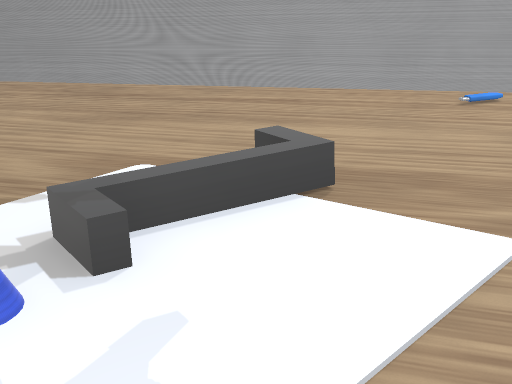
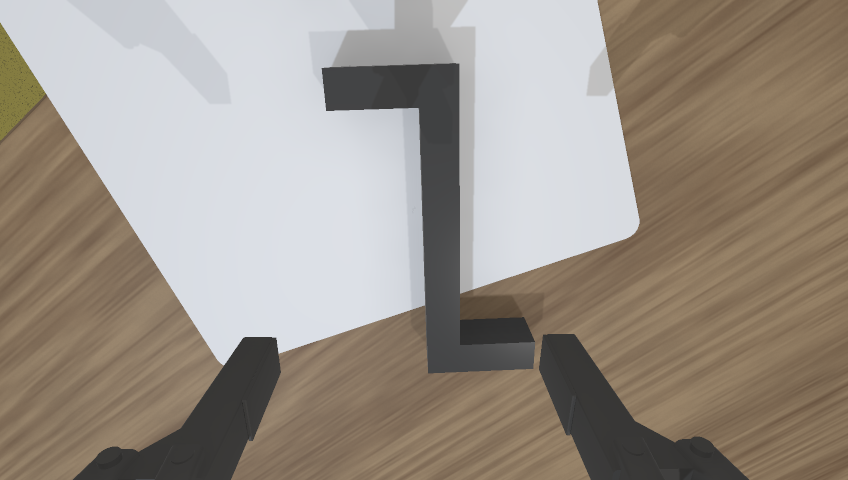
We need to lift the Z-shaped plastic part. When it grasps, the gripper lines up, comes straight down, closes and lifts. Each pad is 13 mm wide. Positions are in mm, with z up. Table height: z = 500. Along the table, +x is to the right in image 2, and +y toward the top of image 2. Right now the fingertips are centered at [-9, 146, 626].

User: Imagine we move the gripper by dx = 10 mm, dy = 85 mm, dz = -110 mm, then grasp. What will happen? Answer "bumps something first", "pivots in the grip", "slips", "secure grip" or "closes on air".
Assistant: bumps something first

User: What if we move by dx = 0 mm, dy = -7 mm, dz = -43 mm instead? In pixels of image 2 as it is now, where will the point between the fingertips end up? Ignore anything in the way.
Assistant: [410, 306]

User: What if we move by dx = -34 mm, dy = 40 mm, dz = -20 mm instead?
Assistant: [305, 213]
